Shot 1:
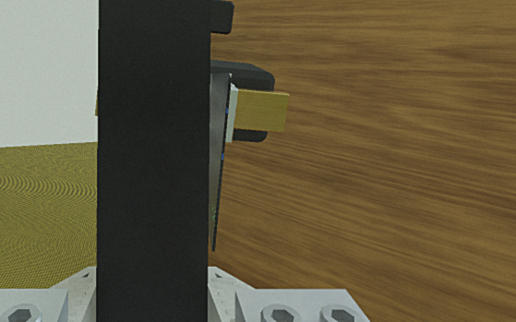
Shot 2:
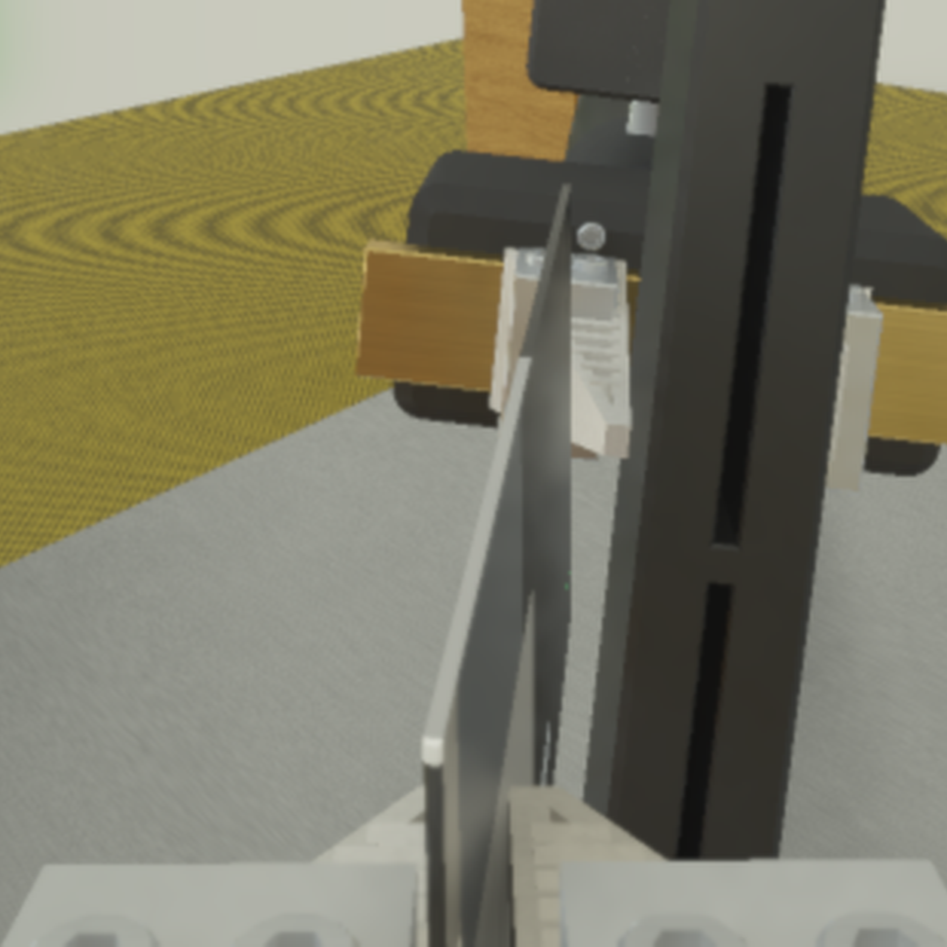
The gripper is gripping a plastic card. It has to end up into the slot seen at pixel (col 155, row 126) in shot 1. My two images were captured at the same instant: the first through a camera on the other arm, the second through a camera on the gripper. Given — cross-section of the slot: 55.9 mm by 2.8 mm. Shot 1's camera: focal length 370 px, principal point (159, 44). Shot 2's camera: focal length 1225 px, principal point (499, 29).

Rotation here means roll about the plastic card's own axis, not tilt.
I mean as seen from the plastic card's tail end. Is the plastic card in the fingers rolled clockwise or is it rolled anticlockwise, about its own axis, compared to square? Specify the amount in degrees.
anticlockwise, 0.6°
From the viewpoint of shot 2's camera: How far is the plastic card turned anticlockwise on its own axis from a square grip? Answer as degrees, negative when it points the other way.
0.6
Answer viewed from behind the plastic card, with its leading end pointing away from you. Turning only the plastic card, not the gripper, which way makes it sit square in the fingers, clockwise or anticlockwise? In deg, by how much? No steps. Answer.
clockwise, 0.6°
